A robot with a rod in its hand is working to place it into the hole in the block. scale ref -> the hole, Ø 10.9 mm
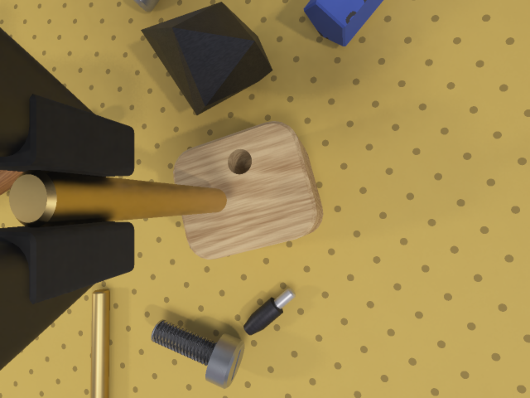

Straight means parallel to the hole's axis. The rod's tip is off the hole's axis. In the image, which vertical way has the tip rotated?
Up
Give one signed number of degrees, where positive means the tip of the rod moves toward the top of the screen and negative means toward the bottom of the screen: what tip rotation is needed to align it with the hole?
-2
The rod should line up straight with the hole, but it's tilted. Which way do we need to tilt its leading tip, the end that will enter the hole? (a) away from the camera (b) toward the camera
b
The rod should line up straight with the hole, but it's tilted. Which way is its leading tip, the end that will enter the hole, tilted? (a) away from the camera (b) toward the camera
a
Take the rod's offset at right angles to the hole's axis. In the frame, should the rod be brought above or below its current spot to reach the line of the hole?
Above
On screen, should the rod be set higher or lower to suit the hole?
higher
